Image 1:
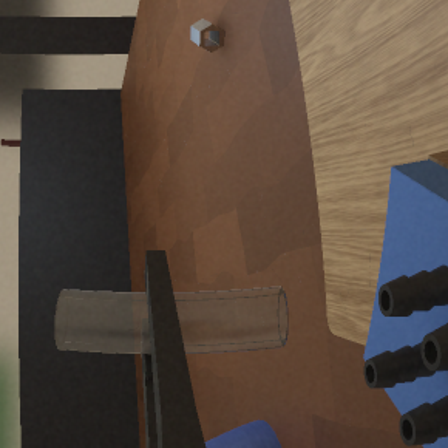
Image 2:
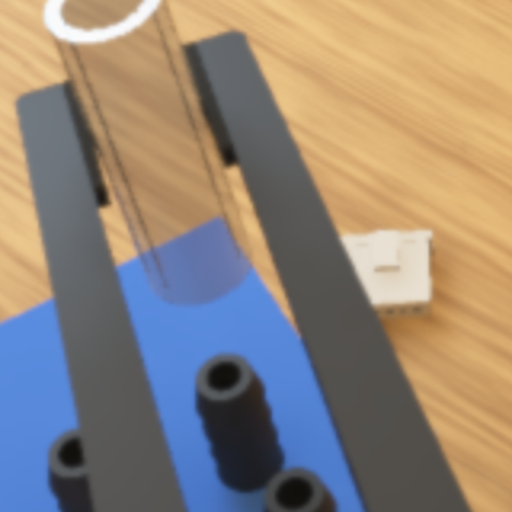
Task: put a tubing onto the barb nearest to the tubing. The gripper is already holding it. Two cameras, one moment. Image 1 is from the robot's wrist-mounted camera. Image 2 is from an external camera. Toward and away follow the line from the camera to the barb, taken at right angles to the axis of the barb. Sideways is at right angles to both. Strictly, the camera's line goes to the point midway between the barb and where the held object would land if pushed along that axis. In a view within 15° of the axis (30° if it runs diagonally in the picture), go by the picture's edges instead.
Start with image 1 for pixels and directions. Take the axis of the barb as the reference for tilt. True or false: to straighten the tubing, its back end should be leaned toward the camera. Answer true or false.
true
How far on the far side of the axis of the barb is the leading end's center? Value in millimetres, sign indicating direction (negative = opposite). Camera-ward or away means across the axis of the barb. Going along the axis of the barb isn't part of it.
-1
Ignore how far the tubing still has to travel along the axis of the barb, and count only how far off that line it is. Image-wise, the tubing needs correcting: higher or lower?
Lower
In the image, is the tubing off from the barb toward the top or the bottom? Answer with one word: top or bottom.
top
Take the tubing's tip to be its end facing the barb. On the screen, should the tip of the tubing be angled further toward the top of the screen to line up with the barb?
Yes
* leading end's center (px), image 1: (282, 316)
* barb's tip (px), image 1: (385, 300)
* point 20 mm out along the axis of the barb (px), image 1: (302, 316)
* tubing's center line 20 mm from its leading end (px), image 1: (189, 322)
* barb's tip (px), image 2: (223, 376)
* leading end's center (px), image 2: (201, 266)
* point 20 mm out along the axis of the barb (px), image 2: (197, 289)
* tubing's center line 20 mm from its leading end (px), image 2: (162, 161)
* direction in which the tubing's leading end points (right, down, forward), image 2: [0.18, 0.77, 0.61]
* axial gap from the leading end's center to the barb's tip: 25 mm
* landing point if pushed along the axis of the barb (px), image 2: (234, 375)
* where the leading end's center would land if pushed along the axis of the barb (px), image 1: (387, 297)
